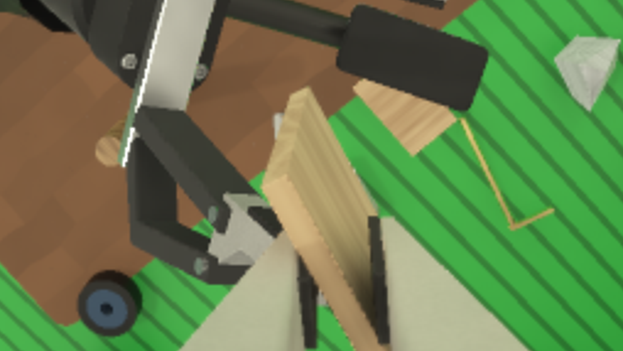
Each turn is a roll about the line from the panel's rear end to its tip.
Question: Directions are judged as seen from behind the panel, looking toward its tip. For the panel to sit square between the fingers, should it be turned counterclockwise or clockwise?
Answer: Clockwise
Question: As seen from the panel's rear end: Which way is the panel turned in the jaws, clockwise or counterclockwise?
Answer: Counterclockwise
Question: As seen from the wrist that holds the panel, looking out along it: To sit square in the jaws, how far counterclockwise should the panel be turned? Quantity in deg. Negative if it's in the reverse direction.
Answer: -23
